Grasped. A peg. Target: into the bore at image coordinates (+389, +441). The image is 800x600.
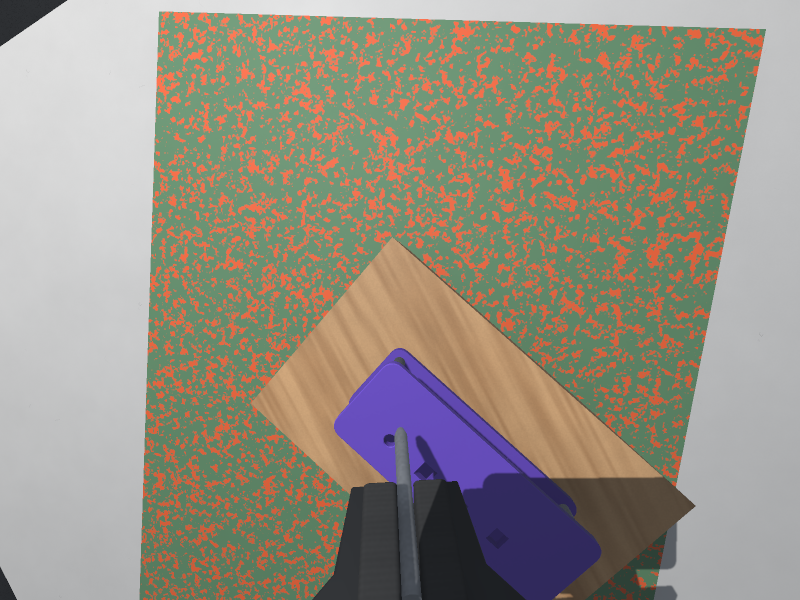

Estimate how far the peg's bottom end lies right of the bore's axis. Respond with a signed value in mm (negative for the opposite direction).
2.6
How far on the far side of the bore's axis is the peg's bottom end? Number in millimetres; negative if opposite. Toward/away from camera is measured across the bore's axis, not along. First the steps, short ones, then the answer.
Tip at (400, 429), bore at (389, 441)
Gap along the axis ≈ 14.1 mm
Pushed straight in, it lands at (404, 412)
Its miss has a component of 31.9 px towards the camera
Scale that way ≈ 2.54 px/mm
Offset = 31.9 / 2.54 = 12.6 mm
Answer: -12.6
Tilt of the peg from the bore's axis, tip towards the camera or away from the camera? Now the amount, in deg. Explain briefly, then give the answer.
Tip at (400, 429)
30 mm back along its center line: (406, 520)
If it were straight, that would be at (386, 487)
The difference has a component of 31.1 px away from the camera
At about 3.79 px/mm, that's 31.1 / 3.79 = 8.2 mm
Its tail end leans asin(8.2 / 30) = 16° that way, so its tip points towards the camera
Answer: Towards, 16°
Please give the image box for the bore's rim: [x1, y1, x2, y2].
[383, 434, 396, 447]
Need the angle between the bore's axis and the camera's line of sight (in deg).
29°
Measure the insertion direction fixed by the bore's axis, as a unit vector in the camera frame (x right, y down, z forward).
[0.11, -0.08, 0.99]
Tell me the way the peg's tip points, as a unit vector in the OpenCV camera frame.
[-0.05, -0.40, 0.92]
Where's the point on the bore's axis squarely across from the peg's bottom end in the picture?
(384, 462)
